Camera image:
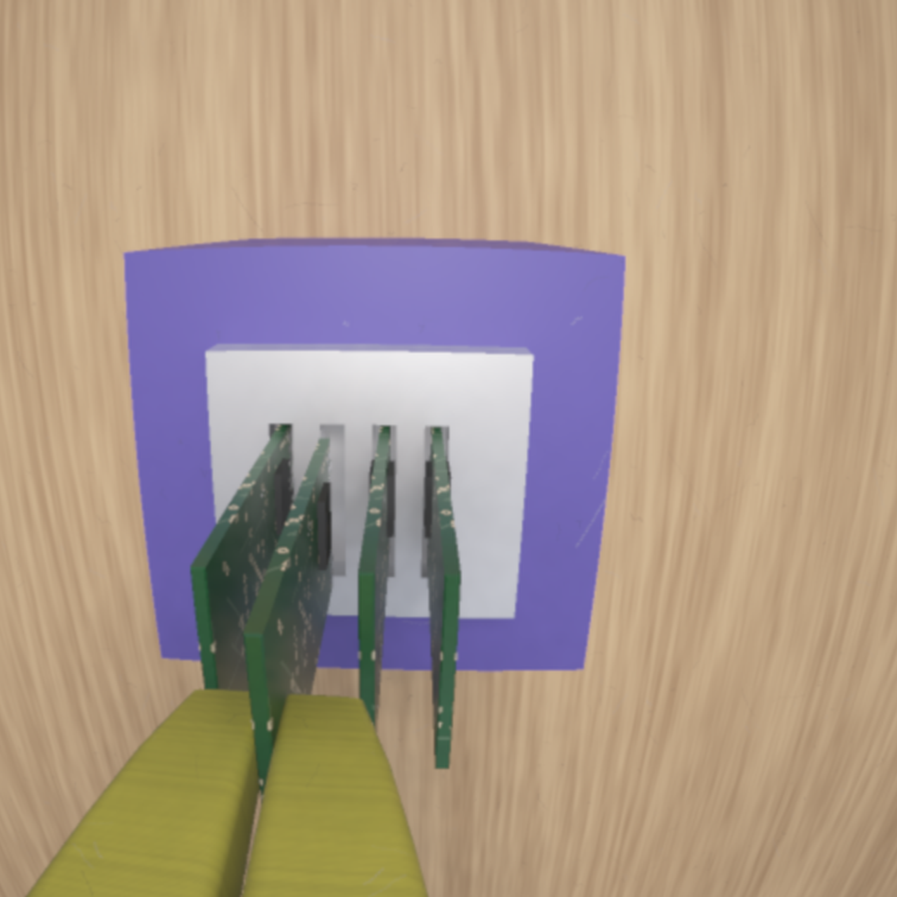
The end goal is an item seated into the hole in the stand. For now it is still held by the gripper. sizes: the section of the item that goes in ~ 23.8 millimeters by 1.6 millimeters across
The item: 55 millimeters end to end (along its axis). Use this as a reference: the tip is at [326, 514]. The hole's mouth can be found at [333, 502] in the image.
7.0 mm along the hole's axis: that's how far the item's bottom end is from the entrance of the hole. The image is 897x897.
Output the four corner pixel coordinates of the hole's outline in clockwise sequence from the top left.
[320, 423], [344, 424], [346, 576], [323, 575]
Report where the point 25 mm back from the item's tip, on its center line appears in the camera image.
[305, 591]
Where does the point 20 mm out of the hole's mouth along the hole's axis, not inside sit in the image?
[318, 555]
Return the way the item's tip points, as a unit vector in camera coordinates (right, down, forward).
[0.02, -0.32, 0.95]
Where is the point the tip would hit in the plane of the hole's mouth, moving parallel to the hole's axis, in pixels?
[331, 497]
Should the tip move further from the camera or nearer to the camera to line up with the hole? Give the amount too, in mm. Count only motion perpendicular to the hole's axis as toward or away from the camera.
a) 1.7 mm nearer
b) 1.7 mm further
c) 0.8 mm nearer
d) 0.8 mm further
d
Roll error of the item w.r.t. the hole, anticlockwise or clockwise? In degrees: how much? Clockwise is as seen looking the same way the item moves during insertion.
0°
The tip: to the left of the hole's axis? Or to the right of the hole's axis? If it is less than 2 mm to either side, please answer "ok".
ok
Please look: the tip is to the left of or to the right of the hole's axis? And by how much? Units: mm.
left, 0.6 mm
